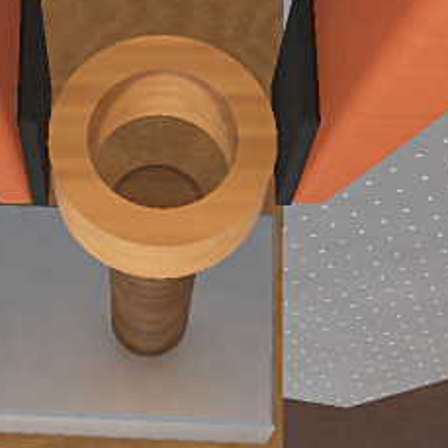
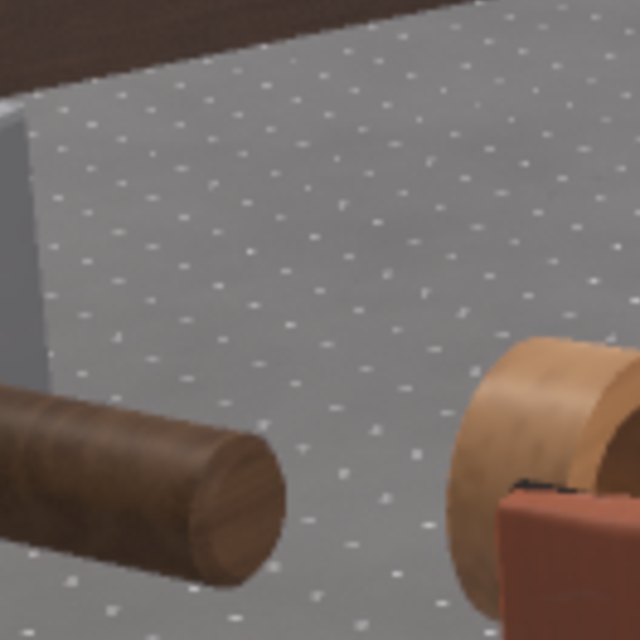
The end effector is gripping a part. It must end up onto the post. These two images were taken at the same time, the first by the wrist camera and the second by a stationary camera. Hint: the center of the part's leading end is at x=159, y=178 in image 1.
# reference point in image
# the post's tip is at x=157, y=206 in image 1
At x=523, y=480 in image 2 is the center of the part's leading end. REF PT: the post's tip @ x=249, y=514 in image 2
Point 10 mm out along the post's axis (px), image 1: x=159, y=170
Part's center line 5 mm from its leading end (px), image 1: x=161, y=157
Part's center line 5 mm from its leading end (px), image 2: x=586, y=491
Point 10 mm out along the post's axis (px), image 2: x=364, y=538
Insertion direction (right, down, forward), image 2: [-0.82, -0.19, 0.54]
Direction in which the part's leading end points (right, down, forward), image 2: [-0.82, -0.17, 0.55]
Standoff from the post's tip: 24 mm
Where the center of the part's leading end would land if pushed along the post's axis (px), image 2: x=243, y=425
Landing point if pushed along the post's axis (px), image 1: x=153, y=262
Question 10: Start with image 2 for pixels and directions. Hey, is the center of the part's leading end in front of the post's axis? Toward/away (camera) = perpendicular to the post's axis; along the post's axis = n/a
Yes
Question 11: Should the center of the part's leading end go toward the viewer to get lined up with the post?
No
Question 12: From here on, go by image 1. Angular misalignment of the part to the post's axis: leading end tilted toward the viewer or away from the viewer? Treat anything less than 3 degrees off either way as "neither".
neither
